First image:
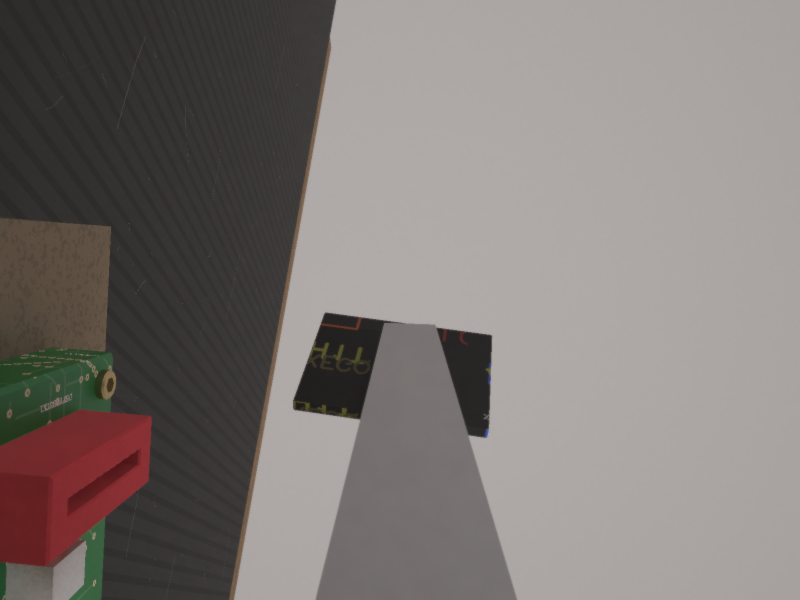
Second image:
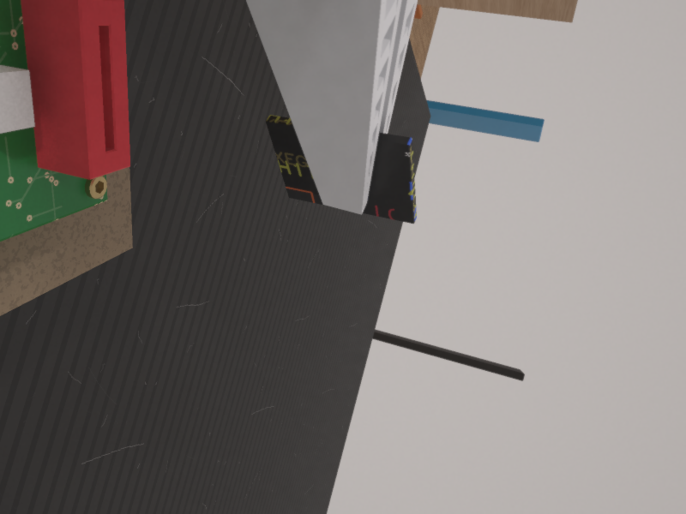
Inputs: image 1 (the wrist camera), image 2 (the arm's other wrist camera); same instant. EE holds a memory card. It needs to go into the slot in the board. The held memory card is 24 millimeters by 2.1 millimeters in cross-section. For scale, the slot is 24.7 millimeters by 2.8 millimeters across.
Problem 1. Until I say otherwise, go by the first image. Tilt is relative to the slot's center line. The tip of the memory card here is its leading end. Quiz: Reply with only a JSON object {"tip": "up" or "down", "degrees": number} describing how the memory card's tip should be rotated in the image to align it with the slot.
{"tip": "down", "degrees": 3}

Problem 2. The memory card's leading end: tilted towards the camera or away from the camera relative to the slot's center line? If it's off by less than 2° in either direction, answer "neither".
neither

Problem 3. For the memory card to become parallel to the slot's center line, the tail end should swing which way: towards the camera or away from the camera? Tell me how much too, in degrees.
Away, 1°

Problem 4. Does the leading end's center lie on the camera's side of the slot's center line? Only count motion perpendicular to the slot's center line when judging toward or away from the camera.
No

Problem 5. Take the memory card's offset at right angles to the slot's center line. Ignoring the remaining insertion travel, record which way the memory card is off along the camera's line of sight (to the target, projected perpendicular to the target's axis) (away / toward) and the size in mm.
Away, 7 mm

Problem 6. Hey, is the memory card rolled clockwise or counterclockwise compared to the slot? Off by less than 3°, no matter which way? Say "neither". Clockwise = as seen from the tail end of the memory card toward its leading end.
Counterclockwise
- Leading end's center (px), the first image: (309, 357)
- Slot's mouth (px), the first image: (108, 480)
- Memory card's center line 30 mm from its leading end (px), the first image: (478, 381)
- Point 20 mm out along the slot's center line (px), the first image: (229, 491)
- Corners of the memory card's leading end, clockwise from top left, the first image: (324, 312), (324, 320), (292, 409), (292, 400)
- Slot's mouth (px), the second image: (108, 90)
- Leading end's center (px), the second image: (279, 158)
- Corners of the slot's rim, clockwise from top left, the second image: (99, 26), (109, 25), (115, 149), (106, 151)
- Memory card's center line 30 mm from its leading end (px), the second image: (404, 182)
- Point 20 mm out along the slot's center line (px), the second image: (193, 106)
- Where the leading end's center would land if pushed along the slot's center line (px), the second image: (169, 136)
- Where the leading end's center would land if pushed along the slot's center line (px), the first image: (147, 343)

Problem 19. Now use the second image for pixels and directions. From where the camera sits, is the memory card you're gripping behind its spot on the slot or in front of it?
Behind

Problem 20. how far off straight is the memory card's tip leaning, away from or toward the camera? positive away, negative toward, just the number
+3°

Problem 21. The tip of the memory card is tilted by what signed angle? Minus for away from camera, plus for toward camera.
-3°
